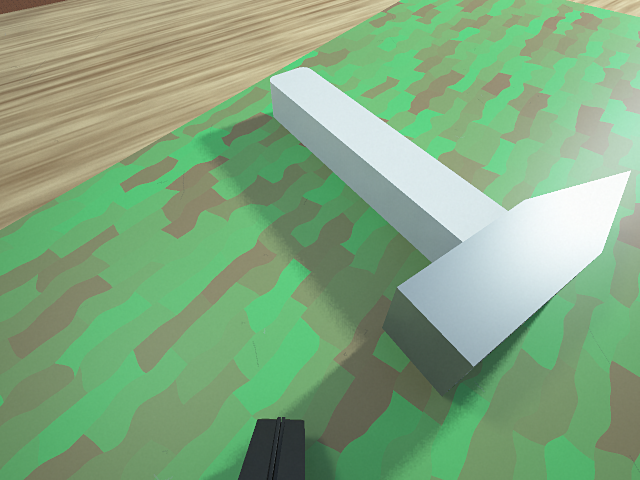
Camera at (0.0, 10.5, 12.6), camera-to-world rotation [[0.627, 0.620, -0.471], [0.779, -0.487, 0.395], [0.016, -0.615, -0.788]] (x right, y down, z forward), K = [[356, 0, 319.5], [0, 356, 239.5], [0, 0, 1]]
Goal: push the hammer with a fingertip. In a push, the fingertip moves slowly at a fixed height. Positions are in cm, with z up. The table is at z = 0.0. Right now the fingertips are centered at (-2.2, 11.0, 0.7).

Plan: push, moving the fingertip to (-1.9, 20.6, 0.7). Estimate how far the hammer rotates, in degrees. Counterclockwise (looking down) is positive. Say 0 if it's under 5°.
0

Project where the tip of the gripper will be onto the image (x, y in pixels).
(482, 271)

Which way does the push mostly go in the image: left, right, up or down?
right

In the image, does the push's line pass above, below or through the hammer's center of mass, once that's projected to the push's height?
Through it
